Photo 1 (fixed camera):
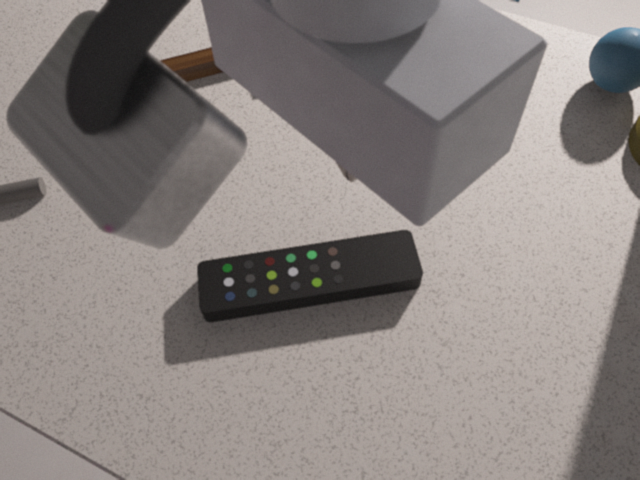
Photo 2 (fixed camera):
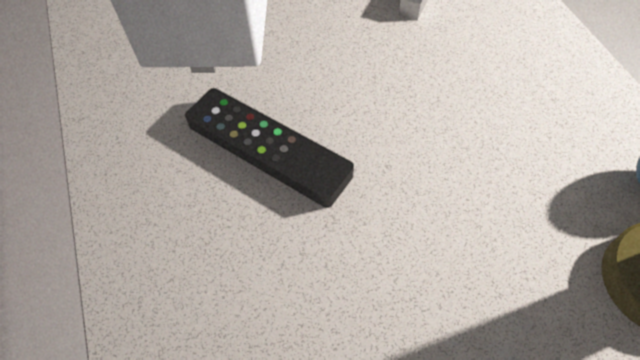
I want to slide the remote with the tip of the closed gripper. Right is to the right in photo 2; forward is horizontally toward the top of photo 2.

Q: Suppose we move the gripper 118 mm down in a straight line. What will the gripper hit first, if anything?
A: Nothing
